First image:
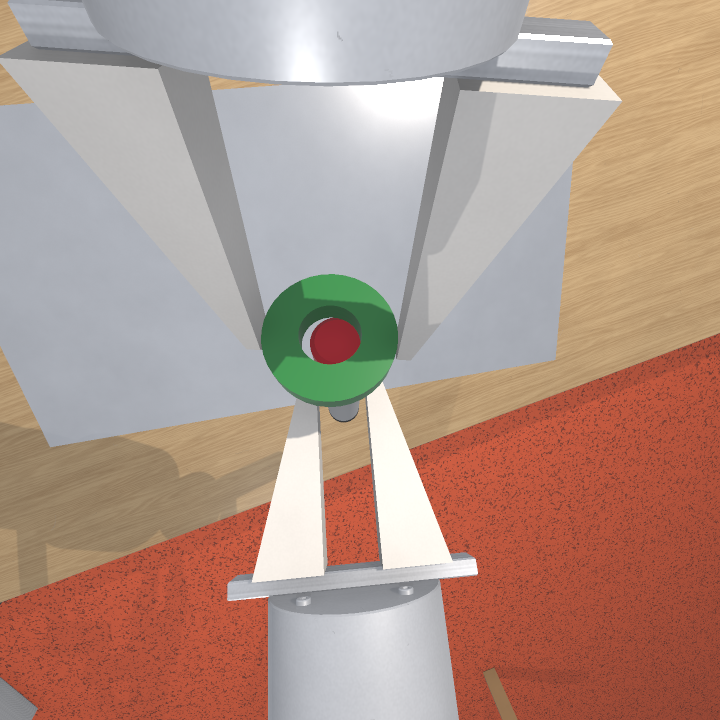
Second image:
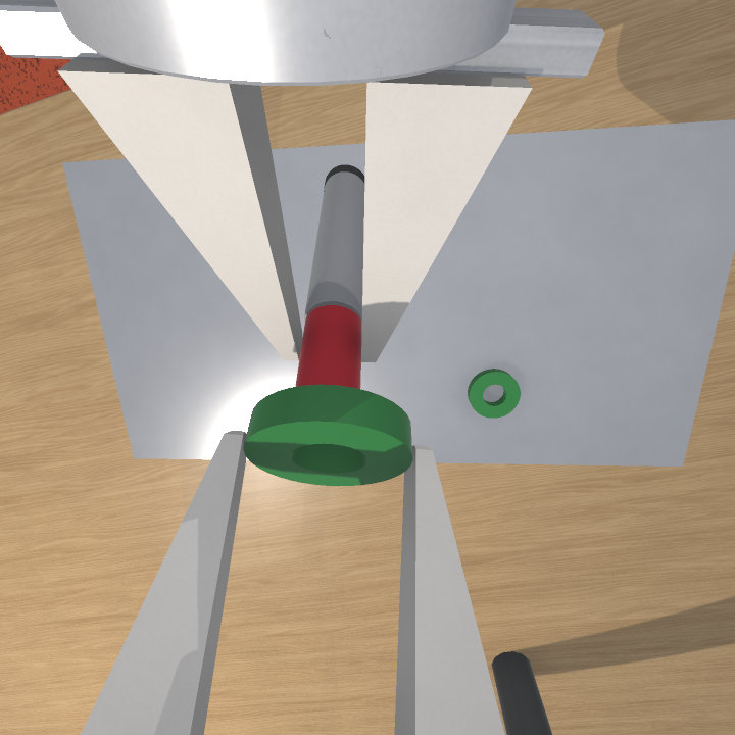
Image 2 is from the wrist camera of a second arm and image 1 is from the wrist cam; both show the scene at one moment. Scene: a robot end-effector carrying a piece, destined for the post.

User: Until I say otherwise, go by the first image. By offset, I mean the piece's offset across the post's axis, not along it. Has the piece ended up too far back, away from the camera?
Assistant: No
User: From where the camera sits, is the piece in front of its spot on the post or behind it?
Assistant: in front
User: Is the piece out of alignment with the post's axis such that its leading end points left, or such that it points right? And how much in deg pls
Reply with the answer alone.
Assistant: Left, 0.7°
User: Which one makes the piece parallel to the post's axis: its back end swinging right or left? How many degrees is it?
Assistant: Left, 0.7°
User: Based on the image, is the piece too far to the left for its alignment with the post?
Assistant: Yes
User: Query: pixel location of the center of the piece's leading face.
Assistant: (331, 344)
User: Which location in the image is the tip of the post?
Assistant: (337, 340)
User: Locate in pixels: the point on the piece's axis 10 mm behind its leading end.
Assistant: (330, 334)
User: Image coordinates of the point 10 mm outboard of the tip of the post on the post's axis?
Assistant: (336, 330)
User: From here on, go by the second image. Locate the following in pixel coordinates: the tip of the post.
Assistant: (324, 427)
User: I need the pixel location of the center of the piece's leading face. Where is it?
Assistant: (332, 426)
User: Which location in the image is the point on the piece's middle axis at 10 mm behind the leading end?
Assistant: (329, 458)
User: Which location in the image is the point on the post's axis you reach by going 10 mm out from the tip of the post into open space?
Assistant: (321, 459)
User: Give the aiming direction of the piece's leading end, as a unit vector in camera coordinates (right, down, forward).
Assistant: [0.03, -0.81, 0.58]
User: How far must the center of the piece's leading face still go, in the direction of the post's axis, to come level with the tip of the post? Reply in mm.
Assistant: 0 mm
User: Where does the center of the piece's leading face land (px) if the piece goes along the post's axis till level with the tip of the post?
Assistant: (332, 425)
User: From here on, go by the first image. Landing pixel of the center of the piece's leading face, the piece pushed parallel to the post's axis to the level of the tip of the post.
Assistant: (331, 344)
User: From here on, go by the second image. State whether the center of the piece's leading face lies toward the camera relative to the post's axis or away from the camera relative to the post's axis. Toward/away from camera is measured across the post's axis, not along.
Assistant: Toward
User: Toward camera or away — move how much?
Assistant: 2 mm away from the camera.
